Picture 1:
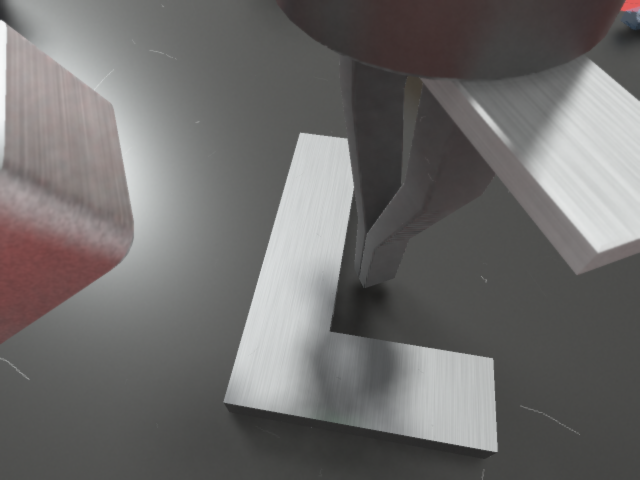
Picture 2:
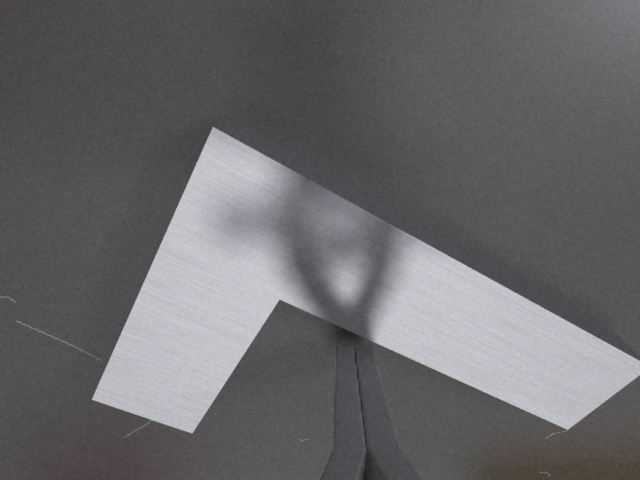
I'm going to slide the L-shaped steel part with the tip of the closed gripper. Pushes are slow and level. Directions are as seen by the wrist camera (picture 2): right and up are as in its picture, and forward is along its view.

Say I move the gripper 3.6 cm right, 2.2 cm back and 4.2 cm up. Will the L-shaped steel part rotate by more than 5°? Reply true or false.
true

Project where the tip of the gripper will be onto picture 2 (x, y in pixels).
(527, 201)
